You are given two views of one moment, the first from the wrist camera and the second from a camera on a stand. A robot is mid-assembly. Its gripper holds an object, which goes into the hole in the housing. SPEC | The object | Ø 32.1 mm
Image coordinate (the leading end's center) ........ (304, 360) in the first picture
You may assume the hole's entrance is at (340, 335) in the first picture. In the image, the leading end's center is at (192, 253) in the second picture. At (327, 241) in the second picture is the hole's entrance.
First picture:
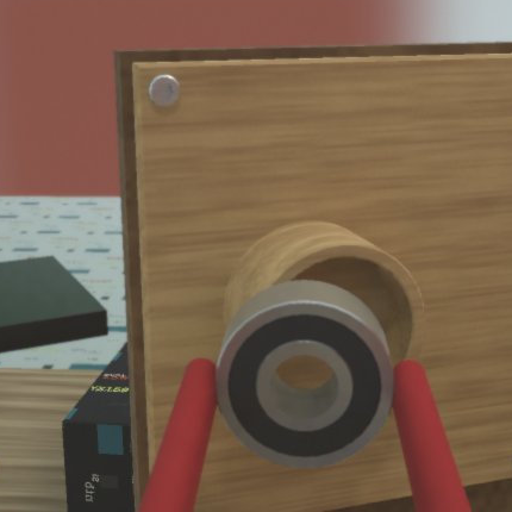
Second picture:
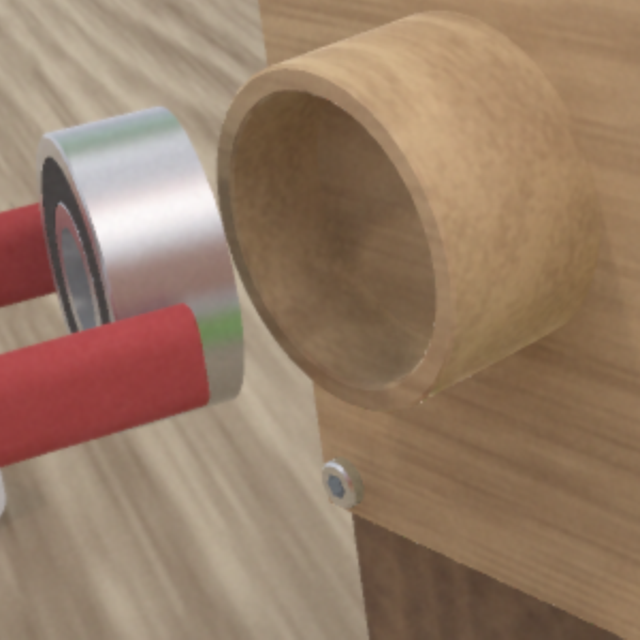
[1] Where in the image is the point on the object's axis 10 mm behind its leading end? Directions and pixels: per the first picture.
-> (304, 381)
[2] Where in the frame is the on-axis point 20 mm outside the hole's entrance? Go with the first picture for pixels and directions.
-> (381, 371)
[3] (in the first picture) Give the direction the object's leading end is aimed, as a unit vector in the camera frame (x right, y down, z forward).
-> [0.05, -0.22, 0.97]
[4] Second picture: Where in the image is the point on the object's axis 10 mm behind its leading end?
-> (101, 277)
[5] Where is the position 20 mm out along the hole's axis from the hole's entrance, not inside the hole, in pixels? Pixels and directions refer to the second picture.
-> (173, 309)
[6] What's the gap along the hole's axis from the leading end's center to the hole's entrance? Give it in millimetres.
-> 9 mm
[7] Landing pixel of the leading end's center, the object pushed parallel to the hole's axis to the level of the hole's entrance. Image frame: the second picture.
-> (262, 223)
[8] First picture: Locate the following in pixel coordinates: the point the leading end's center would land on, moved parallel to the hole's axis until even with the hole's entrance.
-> (288, 343)
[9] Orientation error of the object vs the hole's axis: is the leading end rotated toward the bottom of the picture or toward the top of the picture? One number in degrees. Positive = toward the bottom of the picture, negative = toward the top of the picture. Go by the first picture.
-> -1
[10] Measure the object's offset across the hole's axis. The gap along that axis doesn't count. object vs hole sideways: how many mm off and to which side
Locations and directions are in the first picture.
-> 11 mm, left
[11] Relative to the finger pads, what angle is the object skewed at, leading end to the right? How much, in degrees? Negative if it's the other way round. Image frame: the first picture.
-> 0
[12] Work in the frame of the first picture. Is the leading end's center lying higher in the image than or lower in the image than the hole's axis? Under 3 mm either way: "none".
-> none
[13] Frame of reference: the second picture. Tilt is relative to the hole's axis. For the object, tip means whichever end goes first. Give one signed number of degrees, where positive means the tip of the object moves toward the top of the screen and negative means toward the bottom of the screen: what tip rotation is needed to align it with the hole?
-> 8
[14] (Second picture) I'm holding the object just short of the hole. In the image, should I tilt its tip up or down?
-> Up
